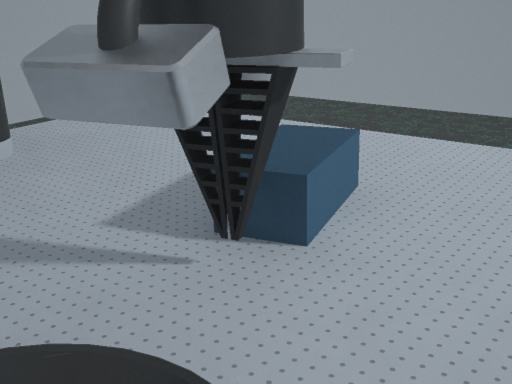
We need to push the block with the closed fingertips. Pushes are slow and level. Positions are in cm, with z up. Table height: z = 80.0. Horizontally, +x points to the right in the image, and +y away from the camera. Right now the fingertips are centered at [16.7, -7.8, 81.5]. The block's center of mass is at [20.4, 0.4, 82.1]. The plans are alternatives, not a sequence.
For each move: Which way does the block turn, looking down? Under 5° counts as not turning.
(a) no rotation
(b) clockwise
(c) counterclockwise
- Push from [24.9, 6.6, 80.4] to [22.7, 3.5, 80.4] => a
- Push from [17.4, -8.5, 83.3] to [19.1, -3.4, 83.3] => a
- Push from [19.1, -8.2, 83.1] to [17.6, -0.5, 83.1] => b
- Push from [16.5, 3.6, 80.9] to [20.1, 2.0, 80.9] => b
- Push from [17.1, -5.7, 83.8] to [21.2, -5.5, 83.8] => c
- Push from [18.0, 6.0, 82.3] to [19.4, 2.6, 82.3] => b
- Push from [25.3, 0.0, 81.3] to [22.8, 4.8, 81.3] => c
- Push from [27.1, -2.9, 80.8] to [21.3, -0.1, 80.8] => a
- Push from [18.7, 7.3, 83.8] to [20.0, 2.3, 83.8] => b
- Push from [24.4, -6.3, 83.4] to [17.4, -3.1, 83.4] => b
